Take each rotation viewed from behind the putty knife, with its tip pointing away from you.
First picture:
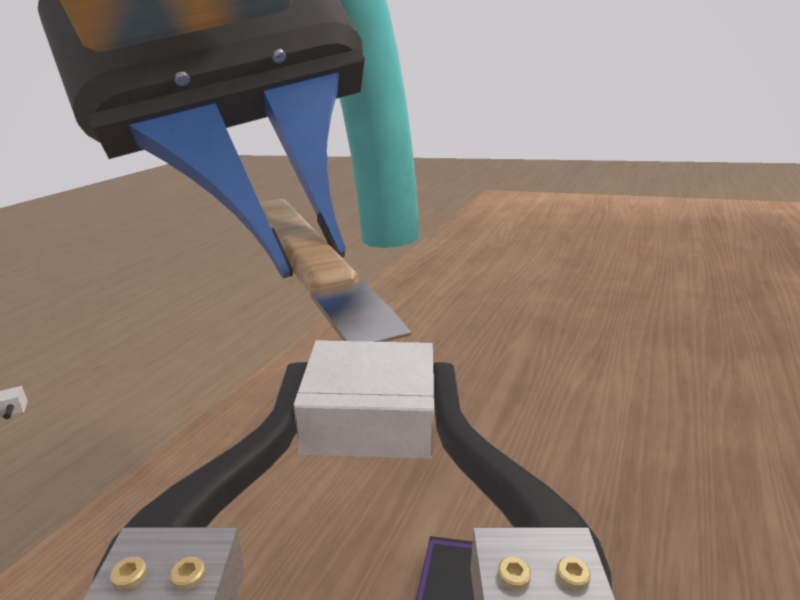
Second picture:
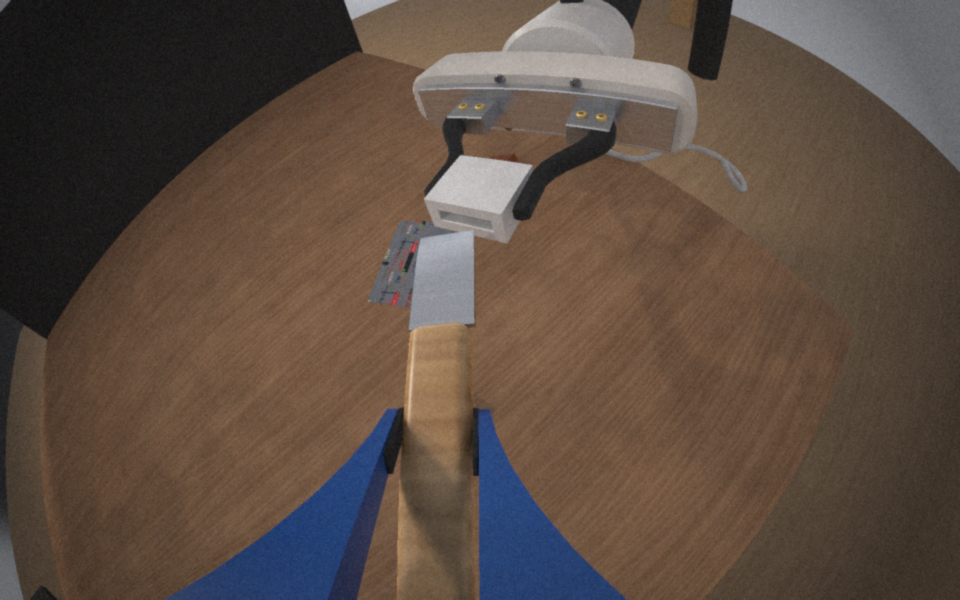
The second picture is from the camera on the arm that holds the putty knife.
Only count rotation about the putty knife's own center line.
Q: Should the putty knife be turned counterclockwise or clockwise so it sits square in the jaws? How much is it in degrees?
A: clockwise, 10°
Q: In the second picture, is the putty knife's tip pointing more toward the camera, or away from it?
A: away
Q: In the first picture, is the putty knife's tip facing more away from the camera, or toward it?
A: toward
